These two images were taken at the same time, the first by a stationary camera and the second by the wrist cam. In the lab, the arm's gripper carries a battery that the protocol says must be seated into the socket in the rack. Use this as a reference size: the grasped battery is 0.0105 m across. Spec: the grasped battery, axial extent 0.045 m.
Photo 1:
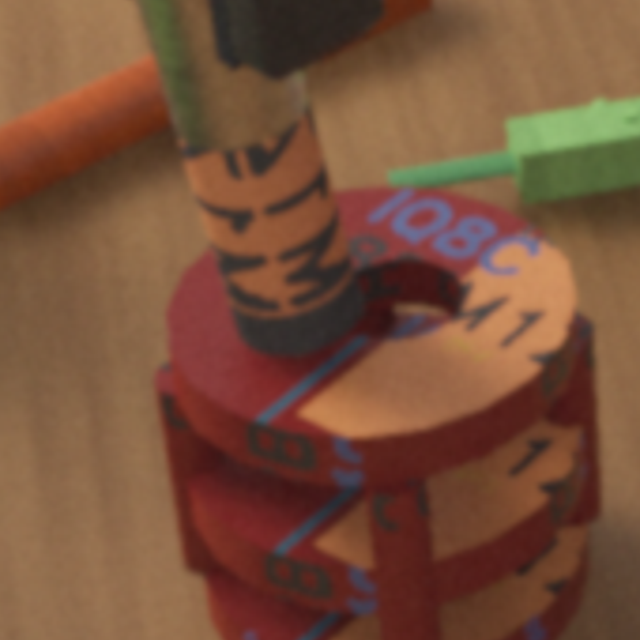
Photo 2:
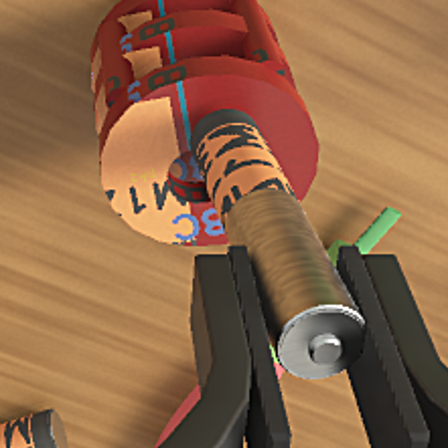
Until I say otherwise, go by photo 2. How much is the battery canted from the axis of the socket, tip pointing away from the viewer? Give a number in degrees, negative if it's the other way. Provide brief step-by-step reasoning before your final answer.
Tip at [223, 137]
30 mm back along its center line: [284, 264]
If it were straight, that would be at [264, 284]
The difference has a component of 13.5 px toward the viewer
At about 5.86 px/mm, that's 13.5 / 5.86 = 2.3 mm
Its rear end leans asin(2.3 / 30) = 4° that way, so its tip points away from the viewer
=> 4
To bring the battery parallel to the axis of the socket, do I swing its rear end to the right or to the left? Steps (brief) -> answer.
Tip at [223, 137]
30 mm back along its center line: [284, 264]
If it were straight, that would be at [264, 284]
The difference has a component of 24.3 px to the right
At about 8.18 px/mm, that's 24.3 / 8.18 = 3.0 mm
Its rear end leans asin(3.0 / 30) = 6° that way, so its tip points to the left
=> Left
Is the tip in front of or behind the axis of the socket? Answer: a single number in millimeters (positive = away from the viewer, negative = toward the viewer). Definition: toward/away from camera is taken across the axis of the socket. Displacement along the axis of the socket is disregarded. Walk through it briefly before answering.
Photo 2: tip at [223, 137], socket at [202, 175]
Photo 1: tip at [301, 318], socket at [398, 298]
Let g be the gap along the axis, d the offset away from photo 2's camera, and s the offset to the right in photo 2
s ≈ 4.5 mm
In photo 2 it looks -4.8 mm out along the axis: 0.64 g + 0.76 d - 0.02 s = -4.8
In photo 1 it looks -8.0 mm across the axis (right is positive): 0.64 d - 0.77 s = -8.0
Solving: g = 1.1 mm, d = -7.1 mm
=> -7.1
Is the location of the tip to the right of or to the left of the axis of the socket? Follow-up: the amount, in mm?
Right, 4.5 mm
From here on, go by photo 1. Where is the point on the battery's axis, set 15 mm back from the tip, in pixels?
[259, 173]
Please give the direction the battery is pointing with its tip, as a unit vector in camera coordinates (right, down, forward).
[0.10, 0.80, 0.59]
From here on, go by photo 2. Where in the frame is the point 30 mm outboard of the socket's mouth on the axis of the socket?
[237, 324]
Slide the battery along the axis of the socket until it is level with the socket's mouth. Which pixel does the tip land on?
[222, 133]
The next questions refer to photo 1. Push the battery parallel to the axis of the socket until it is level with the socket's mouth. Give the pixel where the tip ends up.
[302, 328]
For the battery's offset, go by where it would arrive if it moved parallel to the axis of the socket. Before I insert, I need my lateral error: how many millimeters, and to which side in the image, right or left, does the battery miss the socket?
8.0 mm, left
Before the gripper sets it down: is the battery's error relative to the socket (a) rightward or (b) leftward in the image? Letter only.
b
